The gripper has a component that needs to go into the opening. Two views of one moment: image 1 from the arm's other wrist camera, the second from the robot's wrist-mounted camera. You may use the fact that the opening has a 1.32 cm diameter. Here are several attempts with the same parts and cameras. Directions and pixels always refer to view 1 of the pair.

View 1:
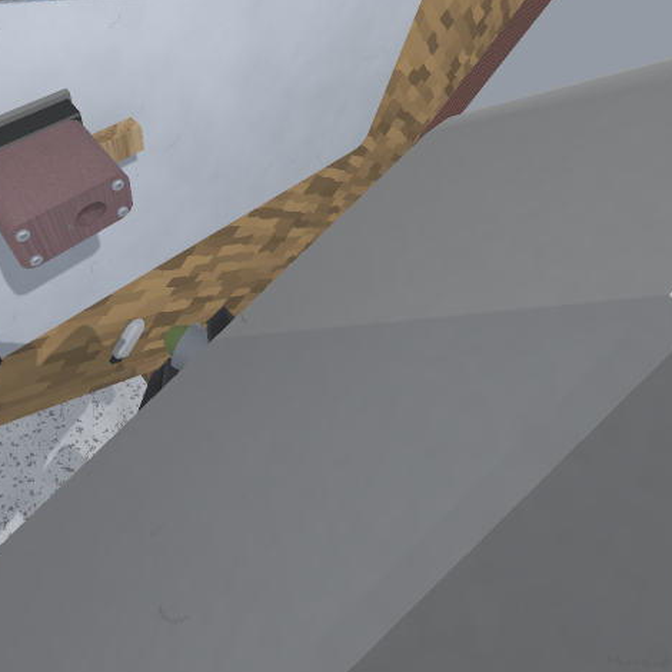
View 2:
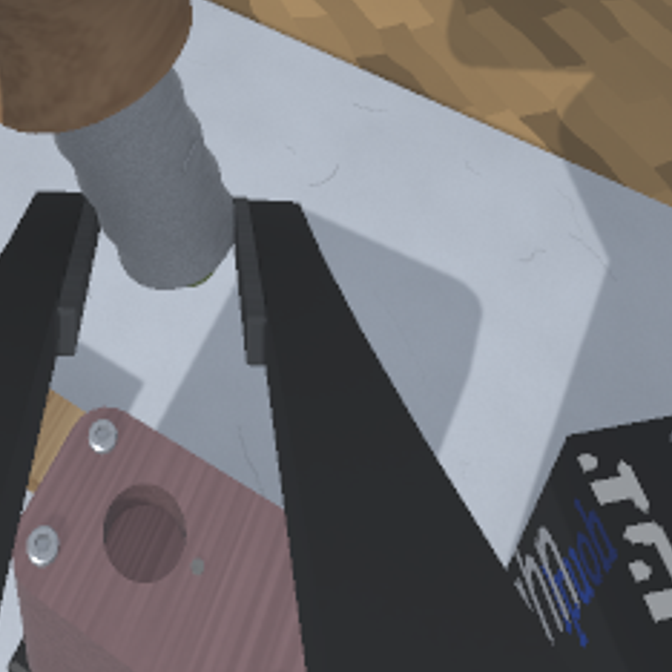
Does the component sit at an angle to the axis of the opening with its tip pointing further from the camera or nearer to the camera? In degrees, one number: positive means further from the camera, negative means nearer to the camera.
4

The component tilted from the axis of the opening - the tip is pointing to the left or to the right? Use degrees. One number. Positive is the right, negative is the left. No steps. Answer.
-19

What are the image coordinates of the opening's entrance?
[91, 214]

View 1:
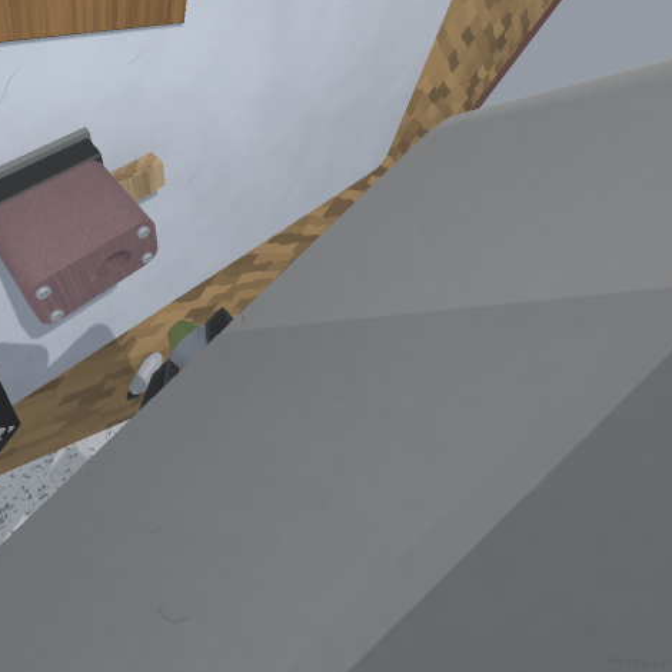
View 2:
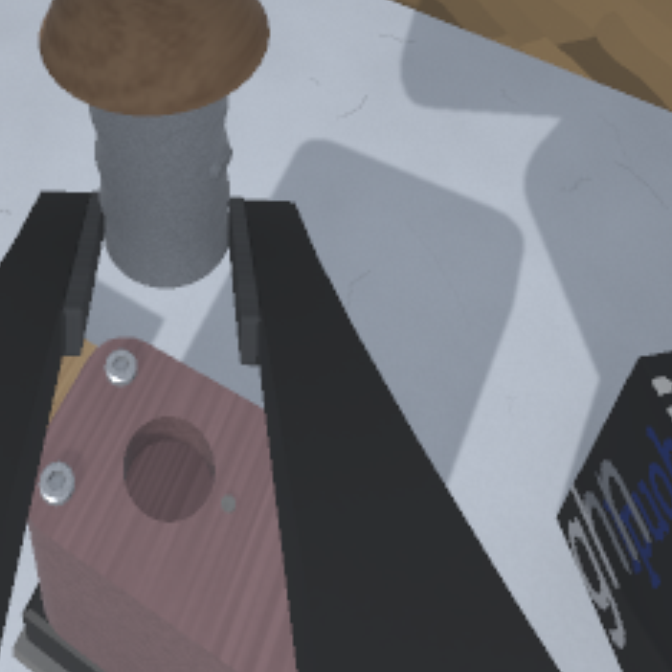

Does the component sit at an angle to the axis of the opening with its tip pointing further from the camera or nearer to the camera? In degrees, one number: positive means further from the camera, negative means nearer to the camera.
-3

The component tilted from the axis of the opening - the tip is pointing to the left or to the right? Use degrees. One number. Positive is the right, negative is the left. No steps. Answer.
-3

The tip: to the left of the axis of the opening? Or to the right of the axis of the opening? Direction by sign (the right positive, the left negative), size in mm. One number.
3

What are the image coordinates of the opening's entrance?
[115, 263]
